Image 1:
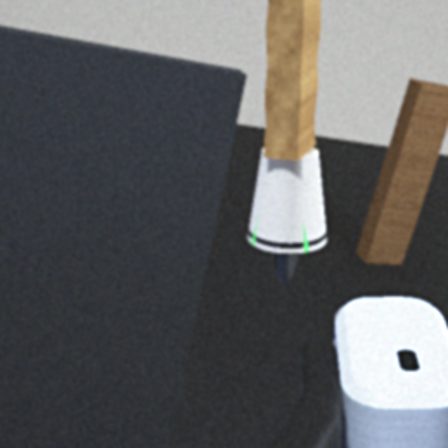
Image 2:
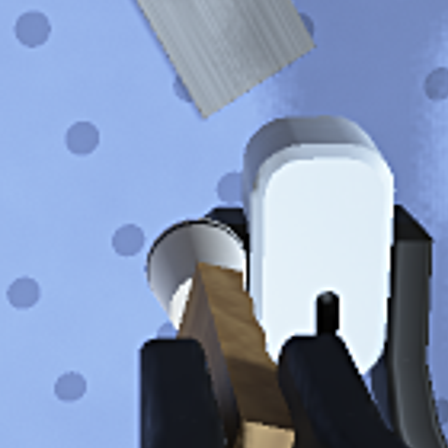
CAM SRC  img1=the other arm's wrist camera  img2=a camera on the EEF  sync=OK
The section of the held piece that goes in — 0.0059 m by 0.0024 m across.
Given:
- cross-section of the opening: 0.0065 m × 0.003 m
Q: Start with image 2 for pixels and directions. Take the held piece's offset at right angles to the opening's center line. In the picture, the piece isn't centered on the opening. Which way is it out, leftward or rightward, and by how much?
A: Leftward, 13.9 mm
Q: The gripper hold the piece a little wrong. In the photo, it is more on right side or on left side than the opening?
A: Left side
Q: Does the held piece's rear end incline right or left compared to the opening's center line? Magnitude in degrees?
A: Right, 2.6°
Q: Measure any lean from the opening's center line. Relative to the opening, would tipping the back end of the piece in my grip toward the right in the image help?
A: No
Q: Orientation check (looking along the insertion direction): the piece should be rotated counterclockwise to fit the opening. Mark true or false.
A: True
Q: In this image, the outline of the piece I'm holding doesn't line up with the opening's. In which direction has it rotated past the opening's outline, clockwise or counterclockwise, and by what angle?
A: Clockwise, 14.5°.
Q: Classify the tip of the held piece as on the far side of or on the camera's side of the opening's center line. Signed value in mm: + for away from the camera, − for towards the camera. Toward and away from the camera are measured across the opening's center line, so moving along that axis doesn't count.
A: -16.0
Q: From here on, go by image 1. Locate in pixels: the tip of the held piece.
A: [285, 278]
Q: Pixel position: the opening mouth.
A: [408, 360]
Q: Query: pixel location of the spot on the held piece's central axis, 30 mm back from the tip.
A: [292, 75]
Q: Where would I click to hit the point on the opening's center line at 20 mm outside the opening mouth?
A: [416, 228]
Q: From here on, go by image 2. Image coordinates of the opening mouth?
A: [327, 315]
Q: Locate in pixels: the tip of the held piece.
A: [190, 248]
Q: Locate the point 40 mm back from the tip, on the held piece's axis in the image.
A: [230, 390]
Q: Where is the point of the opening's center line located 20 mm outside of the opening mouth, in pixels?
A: [351, 381]
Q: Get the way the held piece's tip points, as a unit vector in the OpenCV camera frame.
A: [0.00, -0.36, 0.93]
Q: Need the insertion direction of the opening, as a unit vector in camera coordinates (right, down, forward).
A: [0.05, -0.36, 0.93]
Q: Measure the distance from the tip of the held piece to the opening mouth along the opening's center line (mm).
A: 7.6 mm
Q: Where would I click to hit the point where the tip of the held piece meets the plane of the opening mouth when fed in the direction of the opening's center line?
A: [188, 228]
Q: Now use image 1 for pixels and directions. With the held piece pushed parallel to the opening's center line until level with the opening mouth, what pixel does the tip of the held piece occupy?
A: [286, 322]
